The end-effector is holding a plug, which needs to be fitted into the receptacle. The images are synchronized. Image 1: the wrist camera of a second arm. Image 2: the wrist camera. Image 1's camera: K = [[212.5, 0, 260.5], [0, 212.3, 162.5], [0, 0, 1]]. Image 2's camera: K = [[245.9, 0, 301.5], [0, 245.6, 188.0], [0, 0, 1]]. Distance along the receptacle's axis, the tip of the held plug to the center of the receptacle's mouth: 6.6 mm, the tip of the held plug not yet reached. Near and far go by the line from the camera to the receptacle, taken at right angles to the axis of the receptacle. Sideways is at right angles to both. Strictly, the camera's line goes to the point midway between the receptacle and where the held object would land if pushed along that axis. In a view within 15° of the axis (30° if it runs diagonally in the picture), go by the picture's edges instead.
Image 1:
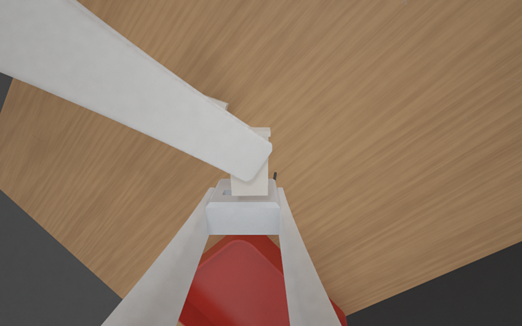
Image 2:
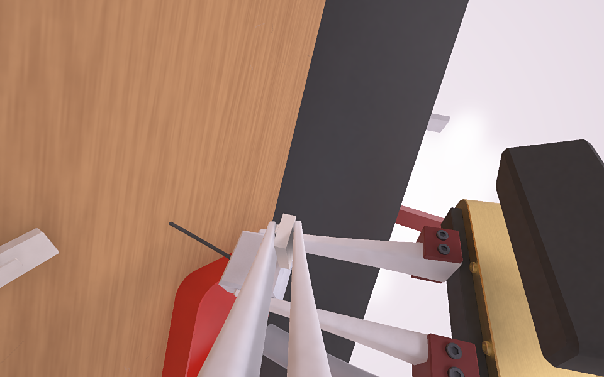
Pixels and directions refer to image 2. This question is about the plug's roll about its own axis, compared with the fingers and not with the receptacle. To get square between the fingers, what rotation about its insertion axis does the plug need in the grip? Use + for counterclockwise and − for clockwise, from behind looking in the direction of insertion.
16°
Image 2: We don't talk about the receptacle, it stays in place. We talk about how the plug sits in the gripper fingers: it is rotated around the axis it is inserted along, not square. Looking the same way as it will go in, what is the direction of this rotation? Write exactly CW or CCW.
CW
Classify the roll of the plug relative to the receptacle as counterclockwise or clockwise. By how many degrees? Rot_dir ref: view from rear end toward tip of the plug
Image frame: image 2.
Counterclockwise, 1 degree
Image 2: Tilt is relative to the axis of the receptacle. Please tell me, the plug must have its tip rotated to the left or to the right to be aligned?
To the right.
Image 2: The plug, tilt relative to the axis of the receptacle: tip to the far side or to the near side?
Far side
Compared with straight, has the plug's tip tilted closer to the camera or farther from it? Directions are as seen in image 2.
Farther from the camera.
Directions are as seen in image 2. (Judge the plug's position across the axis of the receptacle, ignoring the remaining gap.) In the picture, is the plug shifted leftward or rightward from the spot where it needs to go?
It's shifted rightward.
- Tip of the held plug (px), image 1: [250, 192]
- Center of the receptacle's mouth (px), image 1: [238, 192]
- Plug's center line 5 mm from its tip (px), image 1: [249, 182]
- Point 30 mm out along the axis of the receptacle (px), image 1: [236, 133]
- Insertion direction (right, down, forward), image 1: [0.00, 0.96, 0.29]
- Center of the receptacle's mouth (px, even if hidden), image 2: [261, 265]
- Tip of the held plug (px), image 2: [288, 254]
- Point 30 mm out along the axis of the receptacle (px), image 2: [245, 240]
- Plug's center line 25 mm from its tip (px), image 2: [284, 233]
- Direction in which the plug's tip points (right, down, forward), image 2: [0.02, 0.61, 0.79]
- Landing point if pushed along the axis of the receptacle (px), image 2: [290, 259]
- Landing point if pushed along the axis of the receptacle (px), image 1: [250, 206]
